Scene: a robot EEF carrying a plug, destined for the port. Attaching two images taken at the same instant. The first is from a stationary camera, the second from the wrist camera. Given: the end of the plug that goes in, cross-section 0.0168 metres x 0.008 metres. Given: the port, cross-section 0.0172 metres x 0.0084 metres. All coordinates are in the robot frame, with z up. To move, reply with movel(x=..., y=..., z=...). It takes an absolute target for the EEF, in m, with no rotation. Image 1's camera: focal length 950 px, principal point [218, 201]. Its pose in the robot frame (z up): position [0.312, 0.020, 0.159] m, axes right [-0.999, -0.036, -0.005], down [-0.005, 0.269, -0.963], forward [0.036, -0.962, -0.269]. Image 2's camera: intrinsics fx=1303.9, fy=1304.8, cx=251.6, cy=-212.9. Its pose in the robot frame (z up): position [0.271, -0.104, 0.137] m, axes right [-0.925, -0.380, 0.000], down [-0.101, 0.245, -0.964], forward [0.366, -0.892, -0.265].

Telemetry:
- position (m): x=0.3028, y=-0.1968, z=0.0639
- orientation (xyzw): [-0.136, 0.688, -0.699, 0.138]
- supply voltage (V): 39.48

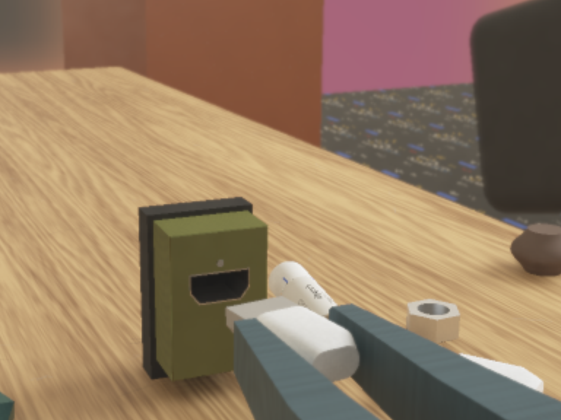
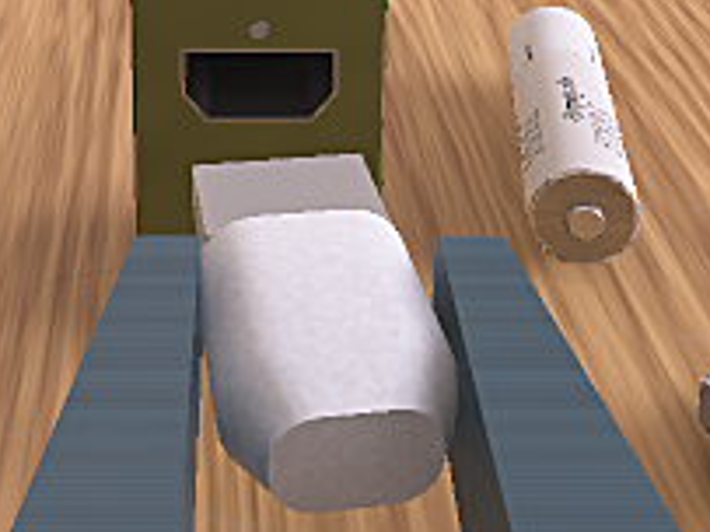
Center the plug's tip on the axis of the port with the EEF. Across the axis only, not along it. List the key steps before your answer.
Now at x=0.3028, y=-0.1968, z=0.0639
Move by x=0.0015, y=0.0006, z=0.0008
x: 0.3028 + 0.0015 = 0.3043
y: -0.1968 + 0.0006 = -0.1962
z: 0.0639 + 0.0008 = 0.0647
=> movel(x=0.3043, y=-0.1962, z=0.0647)
